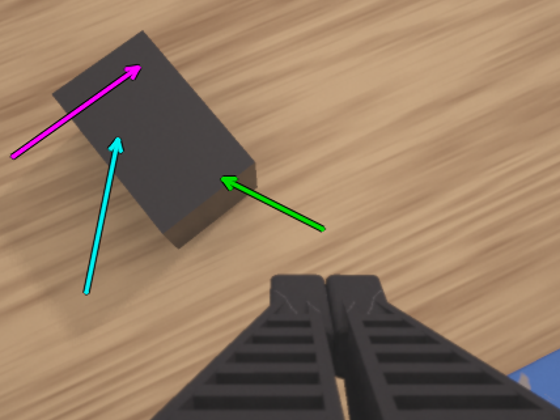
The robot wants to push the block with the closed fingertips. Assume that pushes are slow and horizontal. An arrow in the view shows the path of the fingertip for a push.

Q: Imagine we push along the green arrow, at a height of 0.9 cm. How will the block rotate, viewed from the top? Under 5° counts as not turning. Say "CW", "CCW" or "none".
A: none
